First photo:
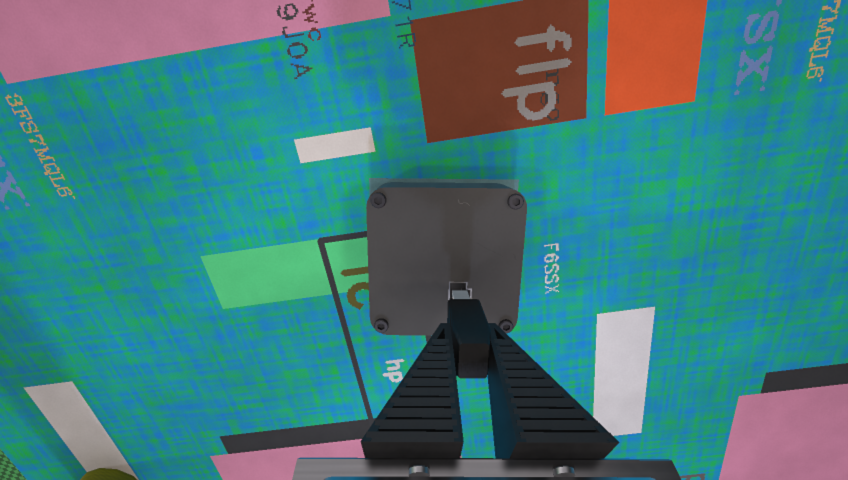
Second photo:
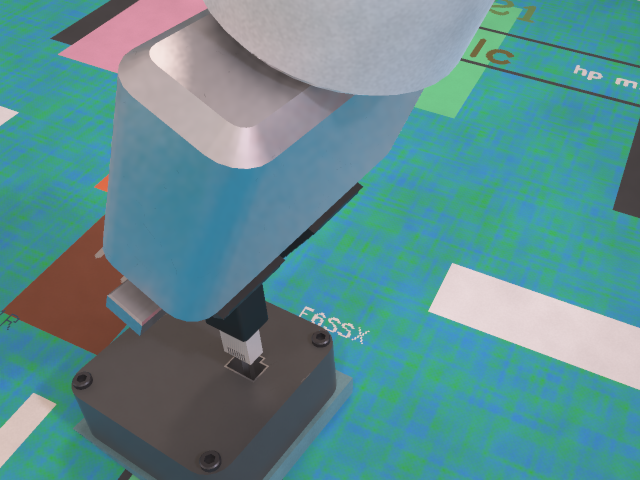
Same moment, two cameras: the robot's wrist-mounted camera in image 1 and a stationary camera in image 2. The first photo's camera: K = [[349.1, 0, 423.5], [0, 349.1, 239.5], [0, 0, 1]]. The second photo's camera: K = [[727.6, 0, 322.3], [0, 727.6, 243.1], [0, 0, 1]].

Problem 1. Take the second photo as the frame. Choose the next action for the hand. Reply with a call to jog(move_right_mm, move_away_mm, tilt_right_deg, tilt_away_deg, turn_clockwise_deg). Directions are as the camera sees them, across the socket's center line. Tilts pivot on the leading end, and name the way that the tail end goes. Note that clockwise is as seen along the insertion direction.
jog(-0.1, 0.1, 0, 0, 0)

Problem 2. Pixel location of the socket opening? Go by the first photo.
[457, 295]

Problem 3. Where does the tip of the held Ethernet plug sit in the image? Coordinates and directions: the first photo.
[459, 302]

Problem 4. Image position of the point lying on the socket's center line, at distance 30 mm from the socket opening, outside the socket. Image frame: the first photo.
[465, 327]

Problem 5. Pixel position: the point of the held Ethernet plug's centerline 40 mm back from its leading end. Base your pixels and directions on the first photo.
[471, 354]

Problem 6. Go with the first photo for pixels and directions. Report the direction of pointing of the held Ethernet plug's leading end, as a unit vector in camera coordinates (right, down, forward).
[-0.01, -0.25, 0.97]

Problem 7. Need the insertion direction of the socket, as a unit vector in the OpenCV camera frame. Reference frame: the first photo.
[-0.01, -0.25, 0.97]

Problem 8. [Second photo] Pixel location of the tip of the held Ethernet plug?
[243, 352]

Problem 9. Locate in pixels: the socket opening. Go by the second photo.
[246, 366]

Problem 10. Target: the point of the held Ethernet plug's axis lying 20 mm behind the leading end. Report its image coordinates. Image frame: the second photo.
[235, 310]

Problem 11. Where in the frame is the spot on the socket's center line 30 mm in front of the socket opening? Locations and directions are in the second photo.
[233, 304]

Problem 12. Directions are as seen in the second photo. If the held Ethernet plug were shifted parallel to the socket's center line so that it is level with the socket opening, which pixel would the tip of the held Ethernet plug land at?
[246, 366]

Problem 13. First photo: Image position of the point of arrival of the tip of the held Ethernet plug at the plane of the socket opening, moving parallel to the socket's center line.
[457, 295]
